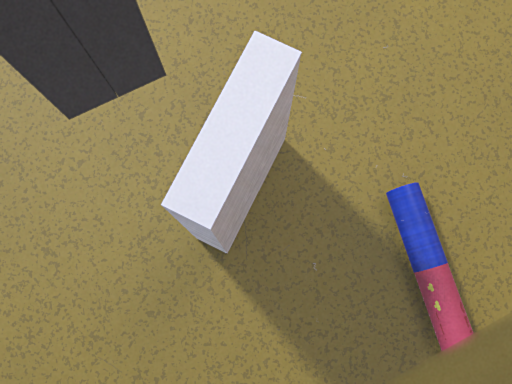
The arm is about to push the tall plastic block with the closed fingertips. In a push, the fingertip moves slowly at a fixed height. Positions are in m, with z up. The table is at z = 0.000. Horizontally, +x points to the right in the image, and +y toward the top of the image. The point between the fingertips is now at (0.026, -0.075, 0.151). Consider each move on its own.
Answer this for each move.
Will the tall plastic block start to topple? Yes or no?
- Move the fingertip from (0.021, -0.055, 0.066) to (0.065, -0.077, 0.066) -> Yes
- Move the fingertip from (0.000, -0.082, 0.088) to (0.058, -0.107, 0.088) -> Yes
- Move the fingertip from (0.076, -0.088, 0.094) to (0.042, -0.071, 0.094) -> Yes
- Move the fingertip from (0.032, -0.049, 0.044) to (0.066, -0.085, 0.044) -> Yes
